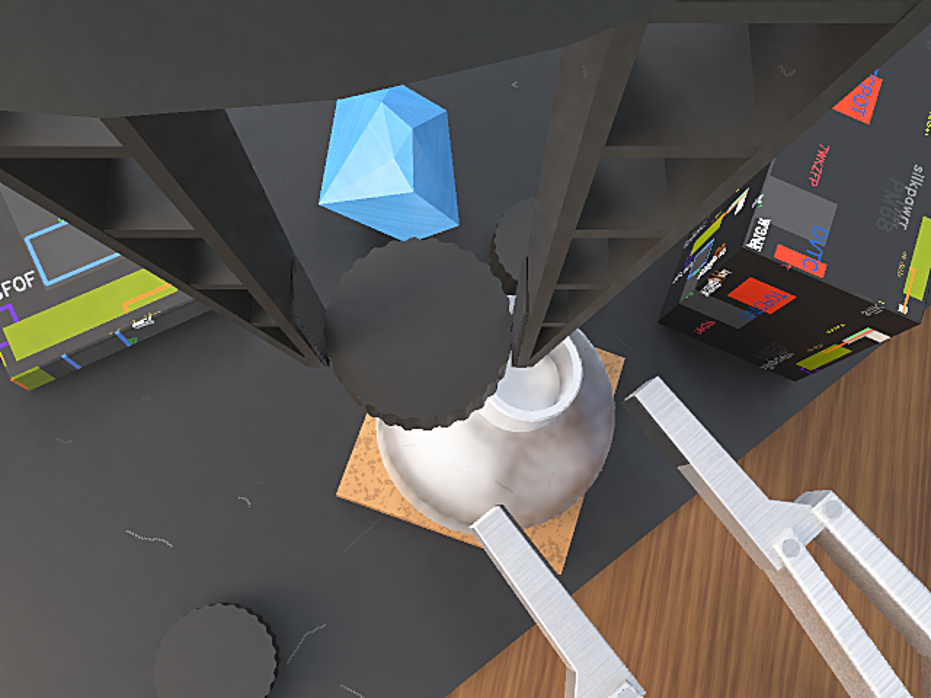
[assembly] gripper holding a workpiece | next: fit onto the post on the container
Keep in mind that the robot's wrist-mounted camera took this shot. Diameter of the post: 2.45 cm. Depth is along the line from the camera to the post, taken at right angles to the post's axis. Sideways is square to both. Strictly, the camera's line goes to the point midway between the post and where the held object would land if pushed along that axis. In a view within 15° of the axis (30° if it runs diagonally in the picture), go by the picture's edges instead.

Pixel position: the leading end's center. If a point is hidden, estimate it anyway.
(422, 344)
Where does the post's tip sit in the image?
(530, 367)
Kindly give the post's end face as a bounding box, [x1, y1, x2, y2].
[478, 318, 580, 418]
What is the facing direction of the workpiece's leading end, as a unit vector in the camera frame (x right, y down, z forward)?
[0.00, 0.25, 0.97]
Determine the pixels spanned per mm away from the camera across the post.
4.2
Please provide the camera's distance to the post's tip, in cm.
19.3 cm
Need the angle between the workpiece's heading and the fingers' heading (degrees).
0°
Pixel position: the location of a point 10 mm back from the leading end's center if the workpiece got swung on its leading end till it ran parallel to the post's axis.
(425, 328)
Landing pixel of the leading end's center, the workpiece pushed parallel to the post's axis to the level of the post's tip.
(411, 384)
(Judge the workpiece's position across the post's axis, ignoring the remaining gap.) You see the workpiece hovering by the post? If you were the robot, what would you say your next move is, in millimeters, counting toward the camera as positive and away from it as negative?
-16.4 mm
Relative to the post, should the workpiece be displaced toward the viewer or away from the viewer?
Away from the viewer
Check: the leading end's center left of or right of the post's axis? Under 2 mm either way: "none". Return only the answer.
left
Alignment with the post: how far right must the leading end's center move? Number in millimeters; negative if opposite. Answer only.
+21.5
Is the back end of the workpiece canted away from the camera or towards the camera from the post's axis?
towards
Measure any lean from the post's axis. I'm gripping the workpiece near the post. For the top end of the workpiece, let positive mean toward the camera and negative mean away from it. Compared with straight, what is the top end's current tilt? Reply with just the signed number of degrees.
3
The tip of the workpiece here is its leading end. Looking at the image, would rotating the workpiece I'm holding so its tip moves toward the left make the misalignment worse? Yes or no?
No
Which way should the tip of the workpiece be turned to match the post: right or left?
Left
